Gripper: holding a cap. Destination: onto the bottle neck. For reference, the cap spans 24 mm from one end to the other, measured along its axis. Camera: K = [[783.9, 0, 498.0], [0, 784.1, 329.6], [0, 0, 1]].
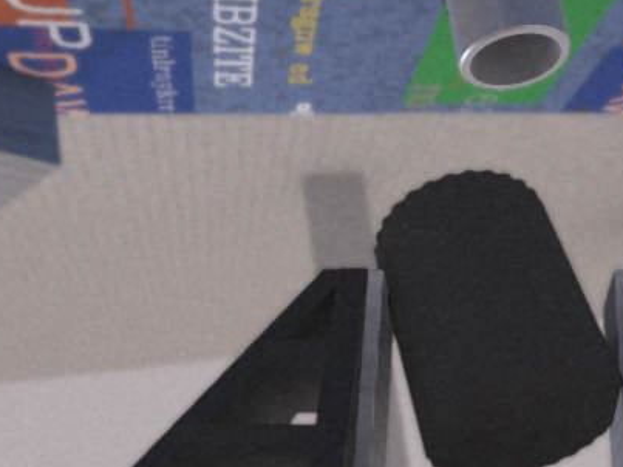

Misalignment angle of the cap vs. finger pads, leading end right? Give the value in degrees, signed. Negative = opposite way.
-16
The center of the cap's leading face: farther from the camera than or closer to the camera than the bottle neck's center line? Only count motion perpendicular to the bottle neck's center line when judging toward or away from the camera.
farther
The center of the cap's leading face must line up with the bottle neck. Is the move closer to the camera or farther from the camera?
closer
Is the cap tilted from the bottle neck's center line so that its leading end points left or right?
left
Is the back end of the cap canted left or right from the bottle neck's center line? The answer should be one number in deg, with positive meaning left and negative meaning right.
-8
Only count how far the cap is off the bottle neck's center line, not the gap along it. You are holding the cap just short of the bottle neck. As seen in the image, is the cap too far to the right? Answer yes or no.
No
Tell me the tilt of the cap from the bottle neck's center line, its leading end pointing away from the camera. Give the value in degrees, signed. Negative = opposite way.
24
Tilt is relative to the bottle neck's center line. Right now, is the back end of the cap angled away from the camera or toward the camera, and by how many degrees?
Toward the camera, 24 degrees
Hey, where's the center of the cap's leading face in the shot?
(461, 238)
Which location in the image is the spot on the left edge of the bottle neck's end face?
(460, 72)
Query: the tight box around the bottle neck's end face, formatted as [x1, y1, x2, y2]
[460, 26, 571, 90]
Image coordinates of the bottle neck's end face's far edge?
(517, 88)
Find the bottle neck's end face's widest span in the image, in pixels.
113
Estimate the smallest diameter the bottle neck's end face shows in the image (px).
59
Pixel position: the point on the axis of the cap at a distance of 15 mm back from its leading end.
(499, 345)
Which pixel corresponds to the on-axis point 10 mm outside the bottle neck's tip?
(533, 146)
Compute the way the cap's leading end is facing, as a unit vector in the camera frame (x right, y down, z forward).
[-0.27, -0.77, 0.58]
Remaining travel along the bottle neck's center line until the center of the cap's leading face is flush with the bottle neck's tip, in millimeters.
16.7 mm
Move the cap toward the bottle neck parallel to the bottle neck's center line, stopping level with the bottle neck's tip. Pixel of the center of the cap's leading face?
(436, 100)
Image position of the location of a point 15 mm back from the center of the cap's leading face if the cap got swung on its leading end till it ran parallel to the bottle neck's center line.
(486, 373)
